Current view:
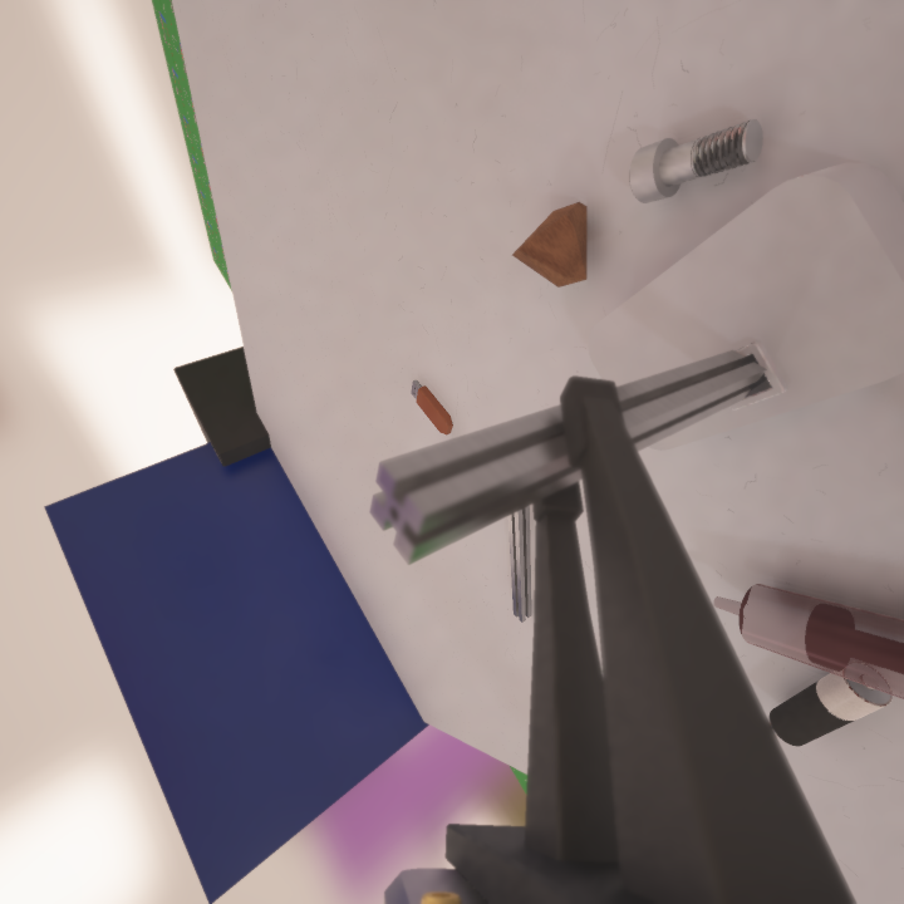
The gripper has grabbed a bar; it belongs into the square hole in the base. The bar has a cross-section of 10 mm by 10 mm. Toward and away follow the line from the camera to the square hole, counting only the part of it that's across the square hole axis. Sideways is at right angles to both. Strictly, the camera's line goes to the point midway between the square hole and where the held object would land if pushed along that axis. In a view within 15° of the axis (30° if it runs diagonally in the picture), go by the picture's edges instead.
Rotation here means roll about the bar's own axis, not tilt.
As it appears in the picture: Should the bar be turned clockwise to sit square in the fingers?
Yes
